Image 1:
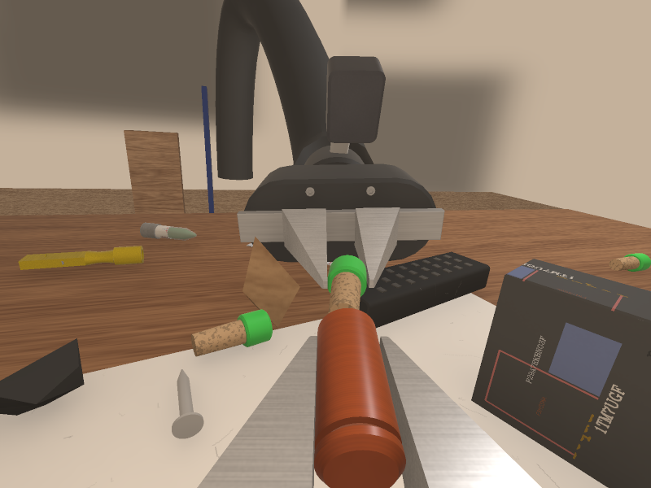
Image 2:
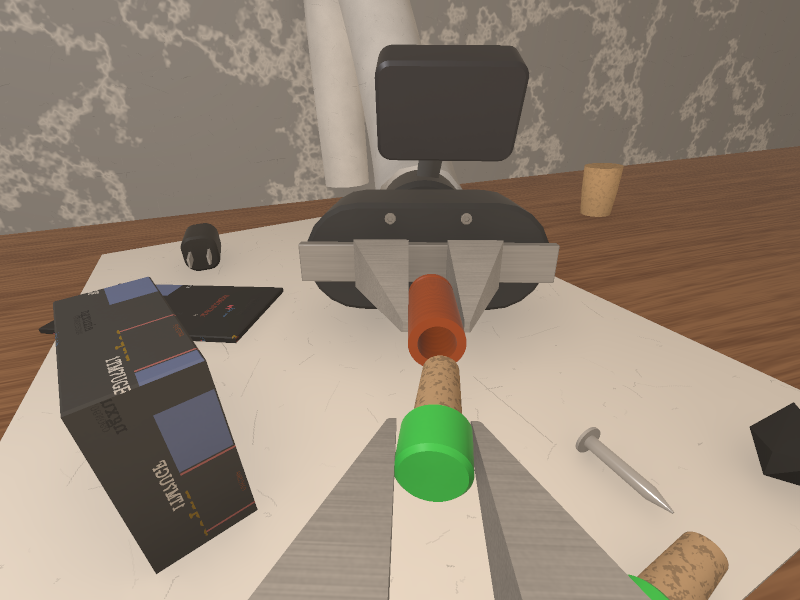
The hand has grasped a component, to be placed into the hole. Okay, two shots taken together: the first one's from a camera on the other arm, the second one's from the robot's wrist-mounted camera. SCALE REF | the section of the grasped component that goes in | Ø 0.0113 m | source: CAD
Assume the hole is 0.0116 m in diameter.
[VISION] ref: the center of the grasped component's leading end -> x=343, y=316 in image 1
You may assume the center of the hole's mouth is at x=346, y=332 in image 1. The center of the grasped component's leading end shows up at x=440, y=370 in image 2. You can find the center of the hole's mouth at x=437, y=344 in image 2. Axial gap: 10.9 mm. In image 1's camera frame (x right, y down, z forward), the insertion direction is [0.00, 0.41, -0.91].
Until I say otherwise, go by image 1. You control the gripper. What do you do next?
Tilt the component's back end 6° to the left and 4° toward the viewer, pivoting on its leading end. Move the component 0.6 mm to the right and 2.1 mm toward the viewer. Then push it straight in.
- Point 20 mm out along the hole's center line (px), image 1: x=343, y=295
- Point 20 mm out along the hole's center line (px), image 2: x=442, y=383
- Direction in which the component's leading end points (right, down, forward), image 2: [0.14, -0.44, 0.89]
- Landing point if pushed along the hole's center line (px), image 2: x=438, y=350
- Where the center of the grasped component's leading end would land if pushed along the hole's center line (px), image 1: x=345, y=338
